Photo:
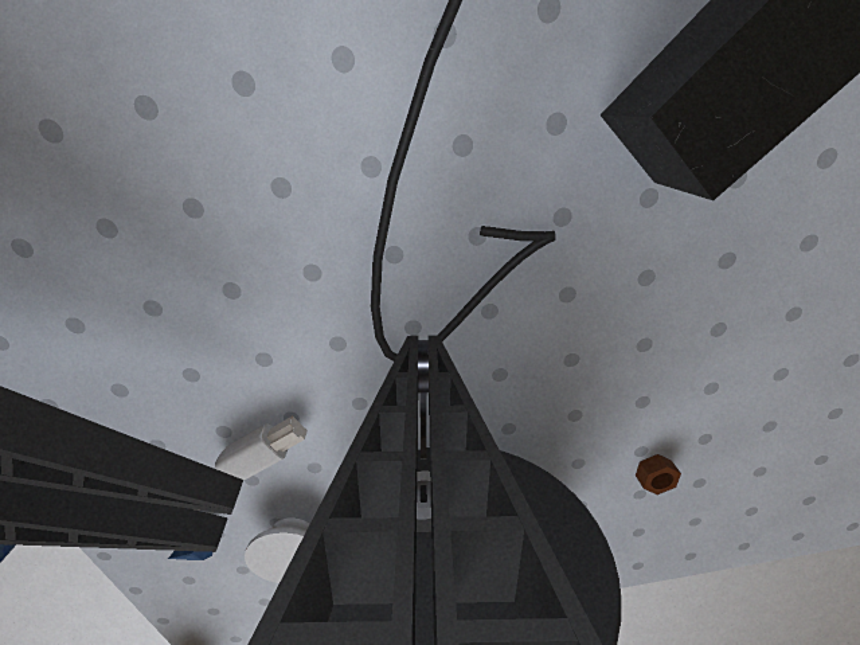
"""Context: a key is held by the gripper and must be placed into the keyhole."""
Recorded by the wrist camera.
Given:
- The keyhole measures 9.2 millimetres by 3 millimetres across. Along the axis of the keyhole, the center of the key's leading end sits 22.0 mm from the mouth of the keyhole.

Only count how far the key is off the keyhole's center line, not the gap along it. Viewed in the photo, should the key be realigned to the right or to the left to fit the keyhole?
Left

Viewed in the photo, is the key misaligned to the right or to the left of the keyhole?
Right

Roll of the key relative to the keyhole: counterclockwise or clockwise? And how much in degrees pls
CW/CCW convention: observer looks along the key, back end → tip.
clockwise, 2°

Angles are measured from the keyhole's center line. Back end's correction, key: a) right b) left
b

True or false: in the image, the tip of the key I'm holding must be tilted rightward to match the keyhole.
True

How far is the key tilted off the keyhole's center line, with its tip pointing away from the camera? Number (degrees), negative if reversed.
-2

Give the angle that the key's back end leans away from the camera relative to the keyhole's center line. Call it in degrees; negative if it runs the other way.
2

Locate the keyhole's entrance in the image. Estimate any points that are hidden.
[423, 493]

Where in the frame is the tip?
[423, 457]

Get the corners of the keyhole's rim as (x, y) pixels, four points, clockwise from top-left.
[419, 485], [426, 485], [427, 502], [420, 502]

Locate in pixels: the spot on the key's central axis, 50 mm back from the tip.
[423, 349]

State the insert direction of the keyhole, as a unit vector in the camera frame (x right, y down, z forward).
[0.04, 0.89, 0.46]

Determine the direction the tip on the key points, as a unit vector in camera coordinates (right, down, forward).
[0.00, 0.91, 0.42]

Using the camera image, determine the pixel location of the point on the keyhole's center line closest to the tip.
[420, 456]
